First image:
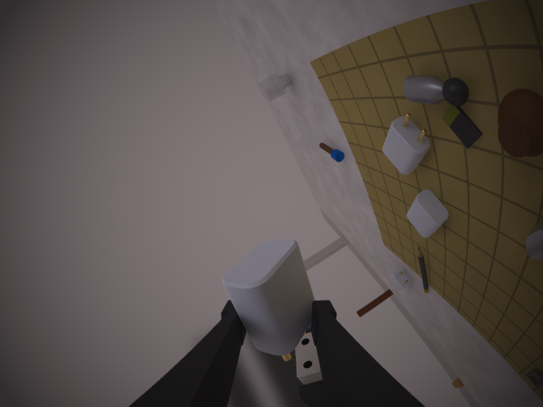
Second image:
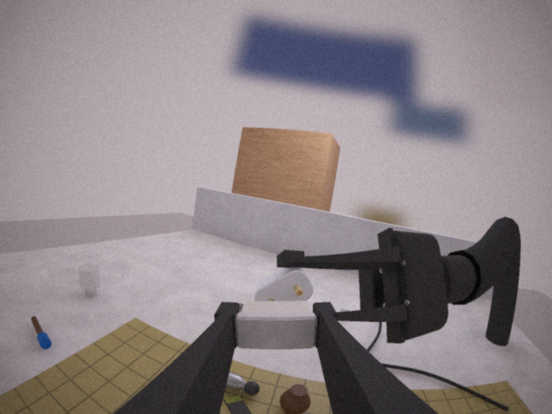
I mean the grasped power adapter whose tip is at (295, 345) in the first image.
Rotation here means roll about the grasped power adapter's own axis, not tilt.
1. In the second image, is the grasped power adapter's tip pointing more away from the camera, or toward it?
toward
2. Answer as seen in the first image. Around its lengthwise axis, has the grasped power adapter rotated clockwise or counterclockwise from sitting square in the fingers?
clockwise
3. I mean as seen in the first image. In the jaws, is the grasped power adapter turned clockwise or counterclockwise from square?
clockwise
